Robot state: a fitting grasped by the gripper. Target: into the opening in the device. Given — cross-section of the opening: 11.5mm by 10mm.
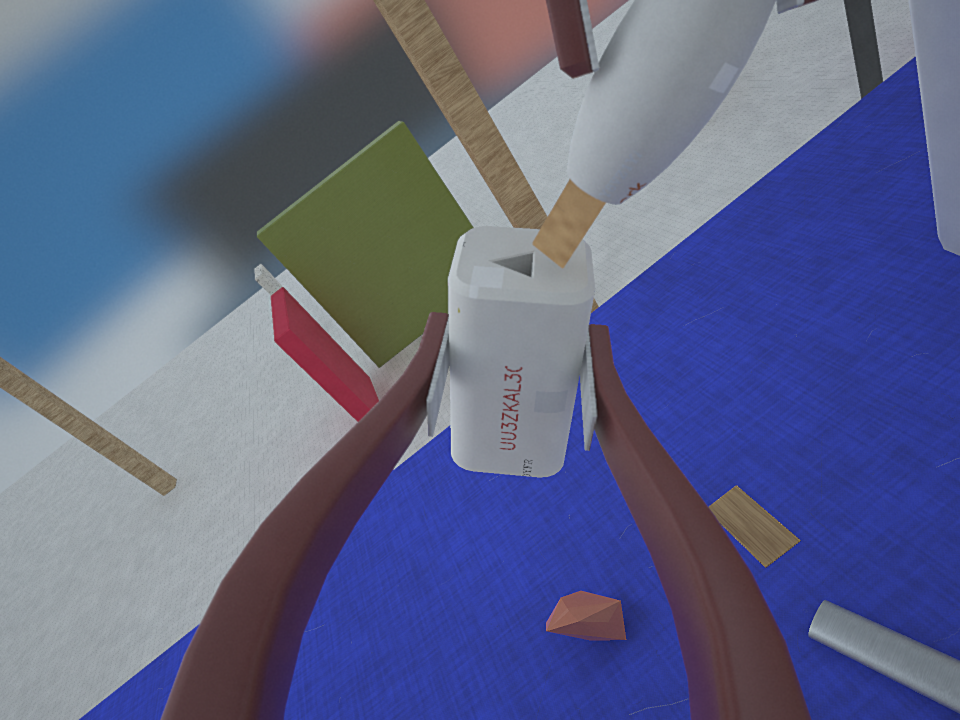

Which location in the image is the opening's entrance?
(518, 262)
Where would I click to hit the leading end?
(552, 253)
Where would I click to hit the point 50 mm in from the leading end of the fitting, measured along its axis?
(691, 30)
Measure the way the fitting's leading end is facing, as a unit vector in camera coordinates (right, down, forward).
[-0.41, 0.67, 0.62]
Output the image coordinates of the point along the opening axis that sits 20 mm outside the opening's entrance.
(524, 181)
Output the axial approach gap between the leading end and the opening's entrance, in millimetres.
4.1 mm
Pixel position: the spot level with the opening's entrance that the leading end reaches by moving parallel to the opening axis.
(550, 269)
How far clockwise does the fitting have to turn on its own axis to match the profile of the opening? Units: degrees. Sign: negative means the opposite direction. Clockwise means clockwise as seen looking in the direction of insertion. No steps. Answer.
-0.1
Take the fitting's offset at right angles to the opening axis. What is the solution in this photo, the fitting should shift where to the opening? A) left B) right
A
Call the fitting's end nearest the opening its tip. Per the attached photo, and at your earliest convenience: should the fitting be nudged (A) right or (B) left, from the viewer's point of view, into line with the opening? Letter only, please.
B
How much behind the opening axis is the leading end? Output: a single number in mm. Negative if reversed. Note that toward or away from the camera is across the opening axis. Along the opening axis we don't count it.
-1.9
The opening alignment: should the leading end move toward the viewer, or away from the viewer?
away
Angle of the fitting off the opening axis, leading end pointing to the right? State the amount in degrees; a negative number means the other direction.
-23.0
